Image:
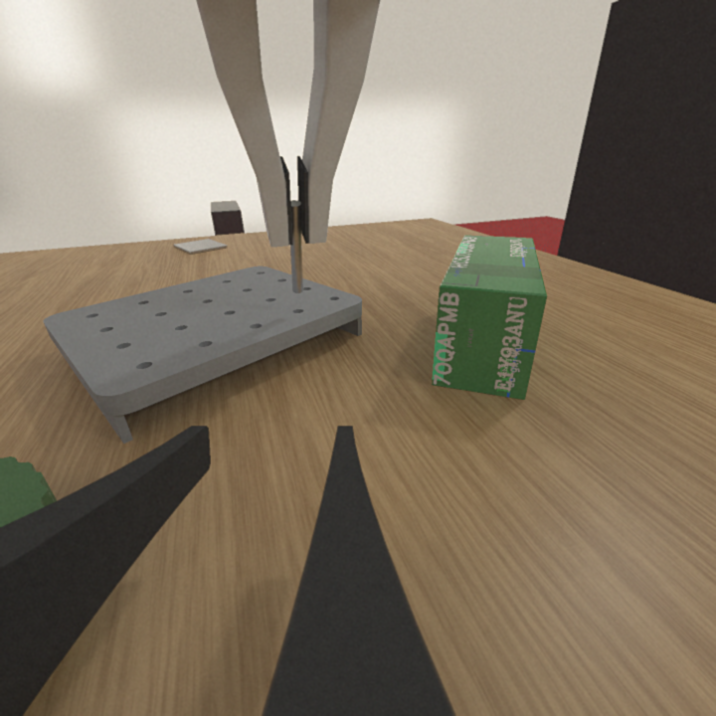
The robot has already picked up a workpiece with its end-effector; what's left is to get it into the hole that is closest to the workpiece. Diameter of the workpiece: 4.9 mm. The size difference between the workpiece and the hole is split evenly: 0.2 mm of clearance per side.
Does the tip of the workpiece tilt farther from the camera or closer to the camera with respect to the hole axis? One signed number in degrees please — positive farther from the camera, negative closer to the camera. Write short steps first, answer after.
If it were straight, the workpiece would be seen about 71° from end-on
It's seen about 50° from end-on
Its top leans 71 - 50 = 21° closer to the camera, so its tip points farther from the camera
Answer: 21
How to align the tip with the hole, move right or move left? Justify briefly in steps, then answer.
Tip at [297, 290], hole at [298, 311]
Gap along the axis ≈ 12.3 mm
Pushed straight in, it lands at [300, 314]
Its miss has a component of 1.8 px right
Scale that way ≈ 2.11 px/mm
Offset = 1.8 / 2.11 = 0.9 mm
Answer: left
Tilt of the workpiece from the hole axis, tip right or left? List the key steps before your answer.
Tip at [297, 290]
30 mm back along its center line: [295, 231]
If it were straight, that would be at [290, 222]
The difference has a component of 3.5 px right
At about 2.46 px/mm, that's 3.5 / 2.46 = 1.4 mm
Its top leans asin(1.4 / 30) = 3° that way, so its tip points left
Answer: left
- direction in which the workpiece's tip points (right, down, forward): [-0.10, 0.67, 0.74]
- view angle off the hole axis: 68°
